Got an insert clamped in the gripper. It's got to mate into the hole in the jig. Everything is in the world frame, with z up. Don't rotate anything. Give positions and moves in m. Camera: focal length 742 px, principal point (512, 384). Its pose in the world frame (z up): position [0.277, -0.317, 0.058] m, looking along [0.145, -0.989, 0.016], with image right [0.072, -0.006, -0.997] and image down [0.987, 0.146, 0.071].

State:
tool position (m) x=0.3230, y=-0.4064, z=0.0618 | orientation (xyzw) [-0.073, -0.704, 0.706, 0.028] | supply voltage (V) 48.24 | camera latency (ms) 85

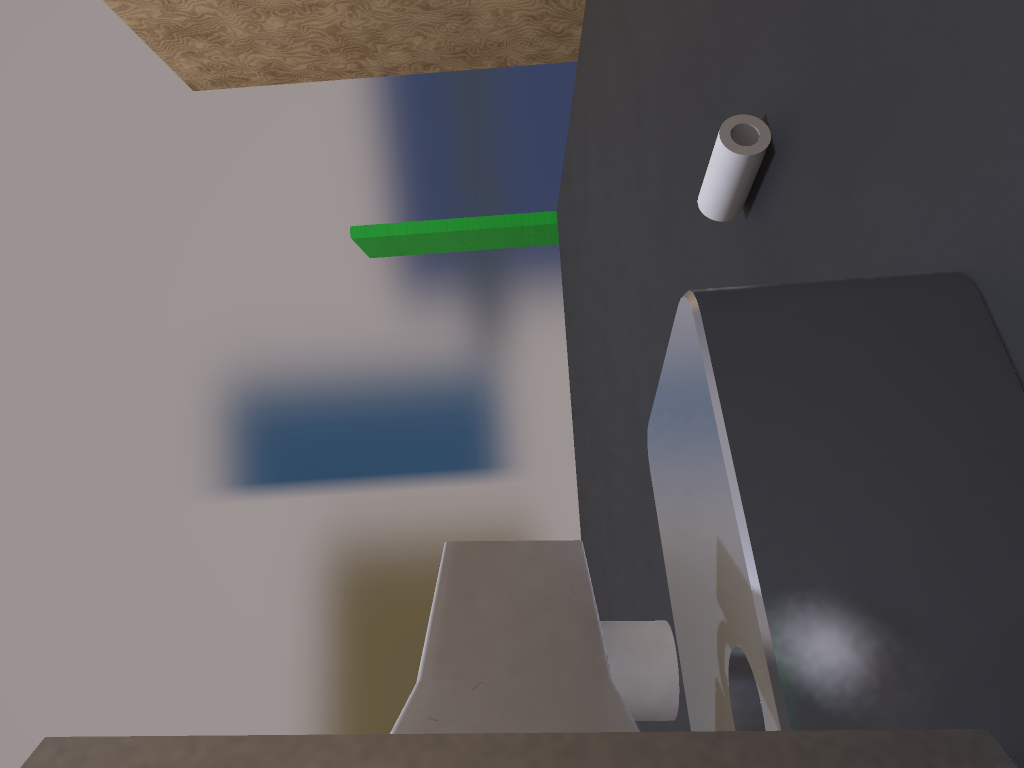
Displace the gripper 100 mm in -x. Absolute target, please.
x=0.2230, y=-0.4064, z=0.0618
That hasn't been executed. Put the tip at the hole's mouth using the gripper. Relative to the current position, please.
x=0.0019, y=0.0066, z=-0.0073
